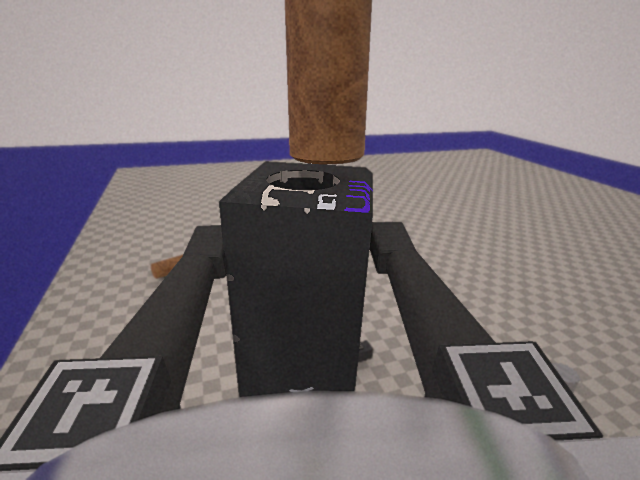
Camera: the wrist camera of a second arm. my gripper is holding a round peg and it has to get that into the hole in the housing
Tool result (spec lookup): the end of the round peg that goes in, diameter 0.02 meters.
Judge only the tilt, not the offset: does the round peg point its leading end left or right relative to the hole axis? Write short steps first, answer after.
Leading end at x=326, y=157
30 mm back along its center line: x=328, y=28
If it were straight, that would be at x=331, y=28
The difference has a component of 3.5 px left
At about 4.29 px/mm, that's 3.5 / 4.29 = 0.8 mm
Its rear end leans asin(0.8 / 30) = 2° that way, so its leading end points right
Final answer: right
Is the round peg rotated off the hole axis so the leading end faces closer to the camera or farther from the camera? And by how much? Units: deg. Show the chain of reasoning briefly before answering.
If it were straight, the round peg would be seen about 77° from end-on
It's seen about 80° from end-on
Its rear end leans 80 - 77 = 3° farther from the camera, so its leading end points closer to the camera
Final answer: closer, 3°
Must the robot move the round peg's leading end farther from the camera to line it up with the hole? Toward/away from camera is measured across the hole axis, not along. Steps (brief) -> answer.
Leading end at x=326, y=157, hole at x=303, y=179
Gap along the axis ≈ 6.7 mm
Pushed straight in, it lands at x=326, y=181
Its miss has a component of 2.1 px closer to the camera
Scale that way ≈ 1.01 px/mm
Offset = 2.1 / 1.01 = 2.1 mm
Final answer: yes
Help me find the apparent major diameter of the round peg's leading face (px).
66 px
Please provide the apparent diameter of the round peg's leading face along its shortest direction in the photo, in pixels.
12 px
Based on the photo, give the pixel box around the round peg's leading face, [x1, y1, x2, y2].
[294, 152, 360, 164]
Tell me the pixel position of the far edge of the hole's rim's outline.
x=304, y=169
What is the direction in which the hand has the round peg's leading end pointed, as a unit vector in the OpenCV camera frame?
[0.00, 0.92, 0.40]
